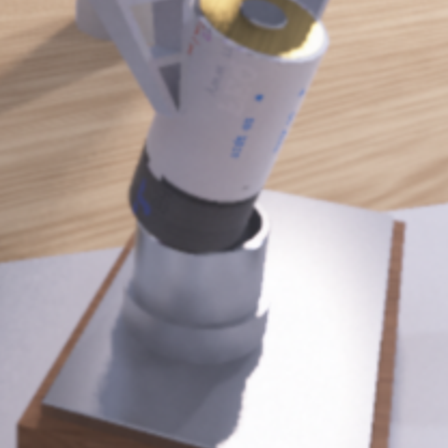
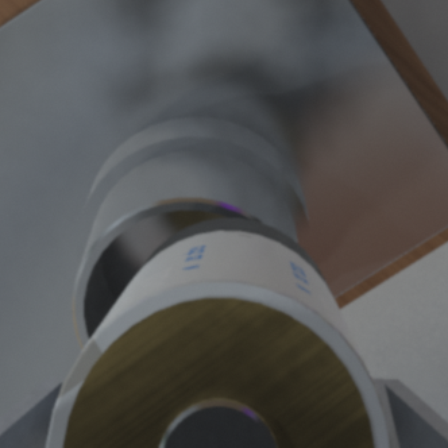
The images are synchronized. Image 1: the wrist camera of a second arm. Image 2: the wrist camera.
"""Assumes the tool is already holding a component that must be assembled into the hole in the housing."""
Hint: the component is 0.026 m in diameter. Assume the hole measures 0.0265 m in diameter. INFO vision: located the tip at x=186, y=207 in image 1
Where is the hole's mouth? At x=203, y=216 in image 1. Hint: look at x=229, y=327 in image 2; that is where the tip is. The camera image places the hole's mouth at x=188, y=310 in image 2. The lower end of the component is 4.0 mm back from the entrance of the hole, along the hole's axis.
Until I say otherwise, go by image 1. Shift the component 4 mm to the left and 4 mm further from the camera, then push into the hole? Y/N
No. That move goes the wrong way. Tilt the component's rear end 13° to the left and 13° further from the camera, pivoting on its tip. Move the component 4 mm to the right and 4 mm further from the camera. Then slide it straight in.
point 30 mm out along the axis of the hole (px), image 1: x=213, y=90
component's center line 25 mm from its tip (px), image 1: x=221, y=119
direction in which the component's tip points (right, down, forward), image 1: [-0.24, 0.80, 0.55]
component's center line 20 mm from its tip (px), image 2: x=226, y=366
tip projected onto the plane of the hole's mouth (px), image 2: x=230, y=310
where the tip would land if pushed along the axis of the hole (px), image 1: x=185, y=223
